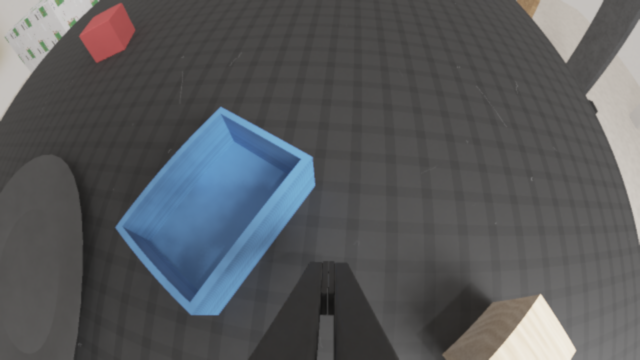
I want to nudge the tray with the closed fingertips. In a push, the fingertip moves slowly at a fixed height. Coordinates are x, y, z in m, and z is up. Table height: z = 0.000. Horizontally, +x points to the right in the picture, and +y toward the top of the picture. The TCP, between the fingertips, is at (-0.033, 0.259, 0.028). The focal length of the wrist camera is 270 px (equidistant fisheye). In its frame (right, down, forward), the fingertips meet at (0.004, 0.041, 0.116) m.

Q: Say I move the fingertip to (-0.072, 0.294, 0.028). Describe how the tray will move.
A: It slides, and turns counterclockwise by about 15° (seen from above).

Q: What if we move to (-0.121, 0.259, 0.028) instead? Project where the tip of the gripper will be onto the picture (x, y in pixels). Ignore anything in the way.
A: (157, 260)

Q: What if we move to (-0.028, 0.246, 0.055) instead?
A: (343, 298)

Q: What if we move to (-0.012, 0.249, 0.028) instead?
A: (374, 291)
